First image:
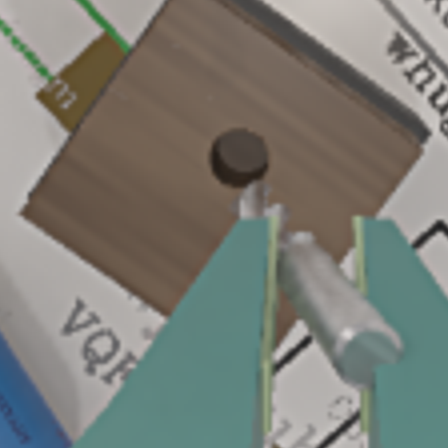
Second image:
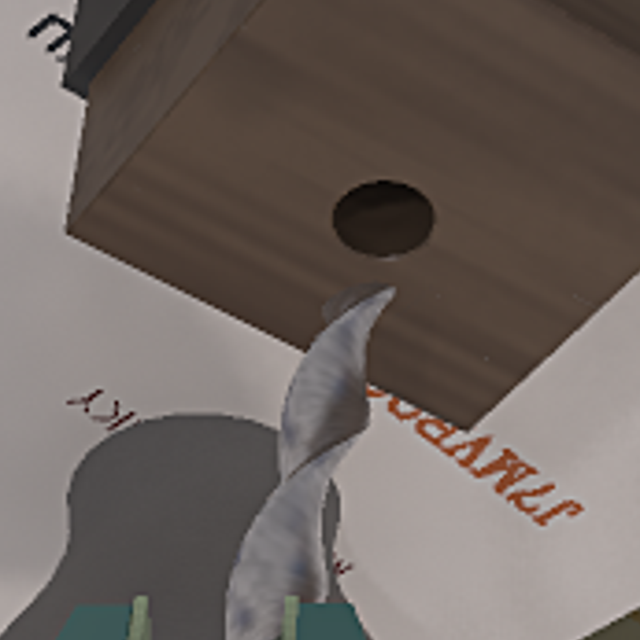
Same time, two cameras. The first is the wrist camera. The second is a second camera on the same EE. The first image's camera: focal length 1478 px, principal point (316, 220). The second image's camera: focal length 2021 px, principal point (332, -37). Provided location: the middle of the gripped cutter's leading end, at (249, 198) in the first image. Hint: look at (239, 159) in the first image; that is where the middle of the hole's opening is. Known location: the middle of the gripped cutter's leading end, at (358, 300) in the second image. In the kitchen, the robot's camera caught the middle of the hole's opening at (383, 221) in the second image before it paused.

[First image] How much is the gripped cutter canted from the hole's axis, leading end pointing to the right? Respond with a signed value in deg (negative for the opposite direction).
-11

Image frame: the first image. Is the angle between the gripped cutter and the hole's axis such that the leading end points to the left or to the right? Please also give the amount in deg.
11° left

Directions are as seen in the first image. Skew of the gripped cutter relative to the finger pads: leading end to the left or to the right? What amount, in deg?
11° left

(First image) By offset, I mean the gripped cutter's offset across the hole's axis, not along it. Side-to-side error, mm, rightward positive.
2 mm

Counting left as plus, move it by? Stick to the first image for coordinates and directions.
2 mm

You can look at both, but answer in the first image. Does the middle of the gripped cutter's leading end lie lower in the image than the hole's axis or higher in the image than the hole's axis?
Lower

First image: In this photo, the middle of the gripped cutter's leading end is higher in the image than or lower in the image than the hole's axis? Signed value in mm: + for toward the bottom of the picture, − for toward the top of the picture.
4

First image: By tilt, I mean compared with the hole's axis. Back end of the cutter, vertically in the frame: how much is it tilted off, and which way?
3°, down

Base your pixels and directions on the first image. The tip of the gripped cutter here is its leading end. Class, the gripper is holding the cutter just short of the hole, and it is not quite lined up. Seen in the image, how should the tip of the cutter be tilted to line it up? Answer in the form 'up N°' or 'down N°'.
down 3°
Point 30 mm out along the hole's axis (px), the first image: (228, 185)
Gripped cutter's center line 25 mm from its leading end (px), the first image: (276, 234)
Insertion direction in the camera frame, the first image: [0.00, -0.16, 0.99]
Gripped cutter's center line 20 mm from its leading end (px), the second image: (310, 472)
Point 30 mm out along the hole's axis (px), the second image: (388, 475)
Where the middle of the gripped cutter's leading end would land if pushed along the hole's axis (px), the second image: (358, 188)
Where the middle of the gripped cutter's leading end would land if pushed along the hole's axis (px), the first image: (253, 184)
